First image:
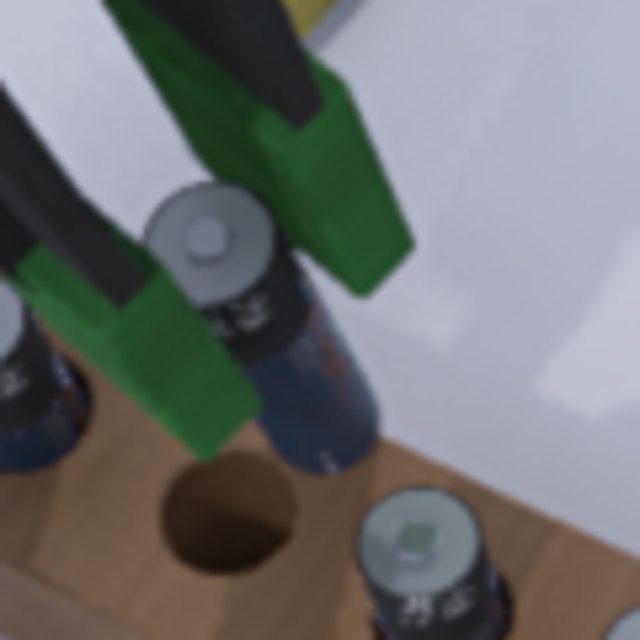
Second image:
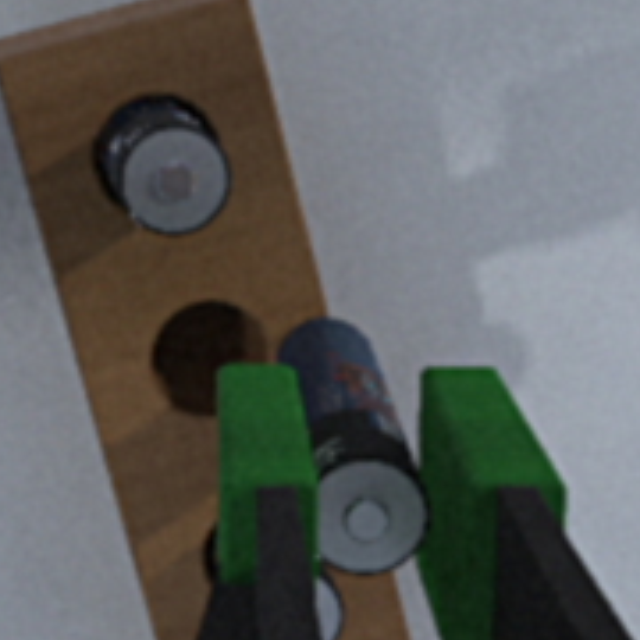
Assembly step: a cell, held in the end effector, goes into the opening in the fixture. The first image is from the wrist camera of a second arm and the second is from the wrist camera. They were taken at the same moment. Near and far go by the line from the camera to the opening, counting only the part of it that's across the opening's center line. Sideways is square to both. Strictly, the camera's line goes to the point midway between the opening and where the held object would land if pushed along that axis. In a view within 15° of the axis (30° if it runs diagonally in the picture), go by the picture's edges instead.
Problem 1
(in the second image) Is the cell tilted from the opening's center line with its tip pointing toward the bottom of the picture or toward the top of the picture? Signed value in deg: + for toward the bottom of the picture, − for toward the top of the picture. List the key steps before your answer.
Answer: Tip at (324, 364)
50 mm back along its center line: (365, 517)
If it were straight, that would be at (425, 492)
The difference has a component of 24.2 px toward the bottom of the picture
At about 8.73 px/mm, that's 24.2 / 8.73 = 2.8 mm
Its rear end leans asin(2.8 / 50) = 3° that way, so its tip points toward the top of the picture
=> -3
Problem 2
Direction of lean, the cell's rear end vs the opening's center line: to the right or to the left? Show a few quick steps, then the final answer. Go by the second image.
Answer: Tip at (324, 364)
50 mm back along its center line: (365, 517)
If it were straight, that would be at (425, 492)
The difference has a component of 58.1 px to the left
At about 8.94 px/mm, that's 58.1 / 8.94 = 6.5 mm
Its rear end leans asin(6.5 / 50) = 7° that way, so its tip points to the right
=> left
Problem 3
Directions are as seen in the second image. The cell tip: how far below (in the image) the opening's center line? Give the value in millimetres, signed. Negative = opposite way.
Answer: +0.7
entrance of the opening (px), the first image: (228, 511)
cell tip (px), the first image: (325, 422)
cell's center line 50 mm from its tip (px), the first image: (209, 243)
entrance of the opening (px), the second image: (211, 360)
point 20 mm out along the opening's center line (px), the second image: (233, 403)
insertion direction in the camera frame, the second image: [-0.10, -0.15, 0.98]
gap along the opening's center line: 1.3 mm
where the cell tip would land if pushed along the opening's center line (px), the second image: (322, 361)
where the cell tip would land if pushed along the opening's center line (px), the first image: (327, 427)
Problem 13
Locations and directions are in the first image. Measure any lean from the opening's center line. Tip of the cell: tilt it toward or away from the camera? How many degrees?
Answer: Toward, 6°
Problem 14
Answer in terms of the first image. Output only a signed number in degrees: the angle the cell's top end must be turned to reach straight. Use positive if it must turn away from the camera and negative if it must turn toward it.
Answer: 6
